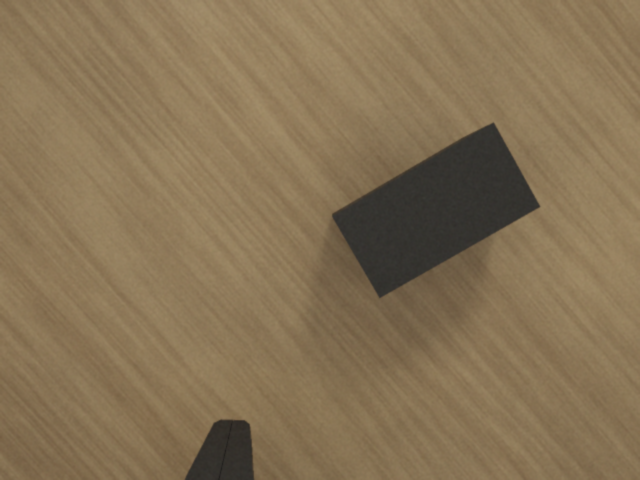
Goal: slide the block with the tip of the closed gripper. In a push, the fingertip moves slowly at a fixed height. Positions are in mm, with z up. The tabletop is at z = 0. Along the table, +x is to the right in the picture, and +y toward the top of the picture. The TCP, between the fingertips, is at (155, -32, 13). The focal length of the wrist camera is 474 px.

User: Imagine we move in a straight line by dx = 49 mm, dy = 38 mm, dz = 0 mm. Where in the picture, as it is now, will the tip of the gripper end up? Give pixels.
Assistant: (438, 271)

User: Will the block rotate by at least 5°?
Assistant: No
